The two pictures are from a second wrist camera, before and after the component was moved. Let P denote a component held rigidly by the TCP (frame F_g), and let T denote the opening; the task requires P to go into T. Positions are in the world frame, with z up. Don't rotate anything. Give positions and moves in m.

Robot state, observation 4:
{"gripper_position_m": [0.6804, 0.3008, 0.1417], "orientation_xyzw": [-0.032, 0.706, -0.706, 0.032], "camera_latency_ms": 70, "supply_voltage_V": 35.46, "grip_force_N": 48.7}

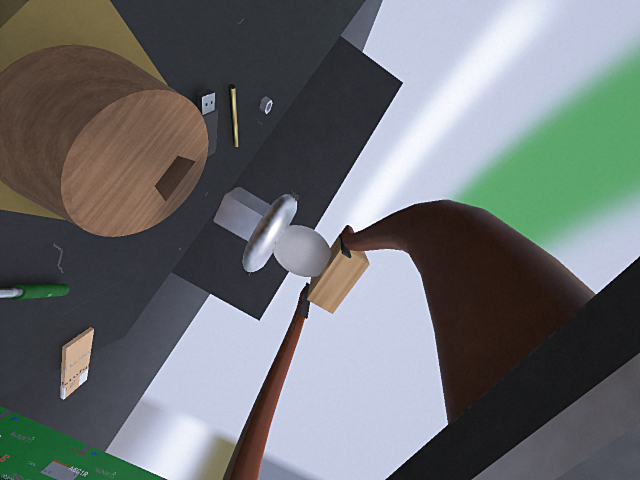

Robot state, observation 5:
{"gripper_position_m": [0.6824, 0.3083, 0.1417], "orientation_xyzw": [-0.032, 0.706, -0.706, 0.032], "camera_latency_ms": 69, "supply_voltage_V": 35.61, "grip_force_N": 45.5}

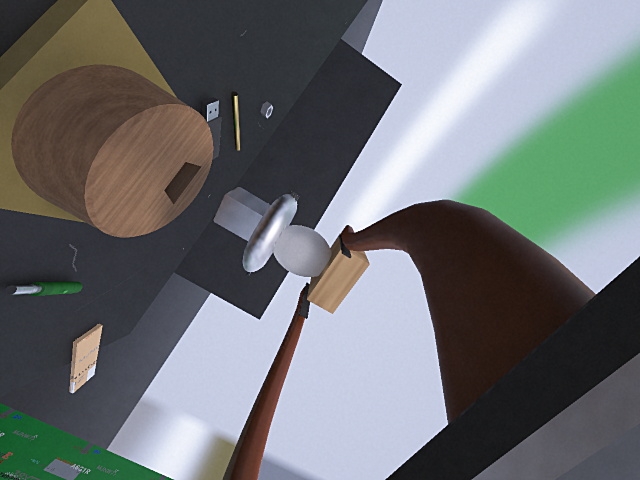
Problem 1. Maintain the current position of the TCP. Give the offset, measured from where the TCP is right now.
[0.0000, 0.0000, 0.0000]
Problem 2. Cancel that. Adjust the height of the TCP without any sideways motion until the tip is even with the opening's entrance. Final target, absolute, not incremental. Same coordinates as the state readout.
[0.6824, 0.3083, 0.1137]
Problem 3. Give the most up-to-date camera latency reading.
69 ms
